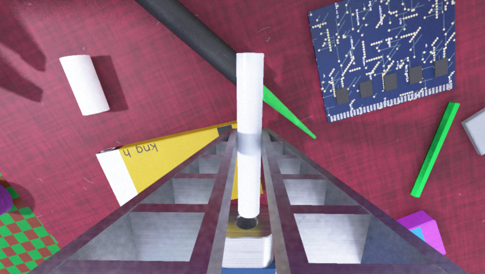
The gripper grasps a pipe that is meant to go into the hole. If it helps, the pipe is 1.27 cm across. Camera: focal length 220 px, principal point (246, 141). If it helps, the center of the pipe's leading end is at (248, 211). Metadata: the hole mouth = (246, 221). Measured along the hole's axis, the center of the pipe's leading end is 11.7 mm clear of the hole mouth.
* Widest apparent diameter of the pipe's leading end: 21 px
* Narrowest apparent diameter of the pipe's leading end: 14 px
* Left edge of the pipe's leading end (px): (238, 210)
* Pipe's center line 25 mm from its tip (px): (249, 174)
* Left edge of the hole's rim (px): (235, 221)
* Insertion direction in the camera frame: [0.00, 0.95, 0.32]
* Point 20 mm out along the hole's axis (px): (246, 194)
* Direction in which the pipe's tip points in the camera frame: [0.00, 0.93, 0.36]
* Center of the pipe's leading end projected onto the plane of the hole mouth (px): (248, 227)
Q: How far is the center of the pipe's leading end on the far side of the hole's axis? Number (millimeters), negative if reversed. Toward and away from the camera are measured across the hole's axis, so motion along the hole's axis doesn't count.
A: -6
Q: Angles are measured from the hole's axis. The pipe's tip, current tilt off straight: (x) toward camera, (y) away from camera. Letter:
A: y
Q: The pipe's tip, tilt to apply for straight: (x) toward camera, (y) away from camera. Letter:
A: x
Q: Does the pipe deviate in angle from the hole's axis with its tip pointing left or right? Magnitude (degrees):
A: 0°
